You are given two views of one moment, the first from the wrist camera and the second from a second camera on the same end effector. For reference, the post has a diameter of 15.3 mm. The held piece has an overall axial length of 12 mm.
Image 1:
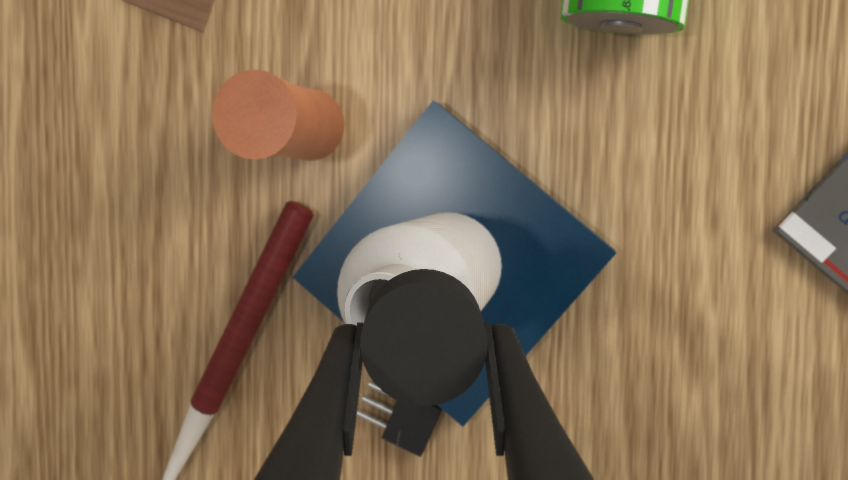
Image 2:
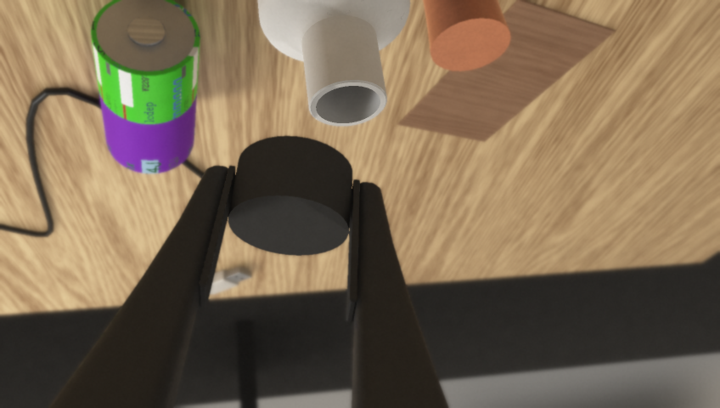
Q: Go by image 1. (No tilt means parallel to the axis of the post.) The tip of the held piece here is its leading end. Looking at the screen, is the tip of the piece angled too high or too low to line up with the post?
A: Too high
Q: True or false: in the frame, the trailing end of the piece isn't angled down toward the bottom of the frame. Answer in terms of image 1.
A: False
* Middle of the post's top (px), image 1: (380, 310)
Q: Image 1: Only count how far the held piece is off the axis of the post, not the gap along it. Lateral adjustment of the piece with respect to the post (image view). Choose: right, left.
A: Left
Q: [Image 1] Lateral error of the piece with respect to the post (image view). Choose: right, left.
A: Right
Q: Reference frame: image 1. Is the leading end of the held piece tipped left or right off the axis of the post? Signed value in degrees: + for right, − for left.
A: -10.8
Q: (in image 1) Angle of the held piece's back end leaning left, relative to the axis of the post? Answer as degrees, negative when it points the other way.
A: -10.8
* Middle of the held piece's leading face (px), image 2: (295, 169)
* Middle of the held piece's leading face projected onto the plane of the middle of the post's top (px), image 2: (289, 106)
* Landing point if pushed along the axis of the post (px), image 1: (437, 313)
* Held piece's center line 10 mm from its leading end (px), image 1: (423, 341)
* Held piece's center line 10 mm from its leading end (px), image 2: (290, 216)
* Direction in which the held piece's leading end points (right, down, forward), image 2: [0.05, -0.85, 0.52]
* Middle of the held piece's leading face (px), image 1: (423, 326)
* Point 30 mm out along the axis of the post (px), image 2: (368, 247)
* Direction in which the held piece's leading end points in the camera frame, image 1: [0.00, -0.14, 0.99]
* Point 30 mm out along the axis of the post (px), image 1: (336, 340)
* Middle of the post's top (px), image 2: (348, 105)
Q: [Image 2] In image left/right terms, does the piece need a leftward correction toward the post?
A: No
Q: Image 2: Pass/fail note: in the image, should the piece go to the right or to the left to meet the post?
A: To the right
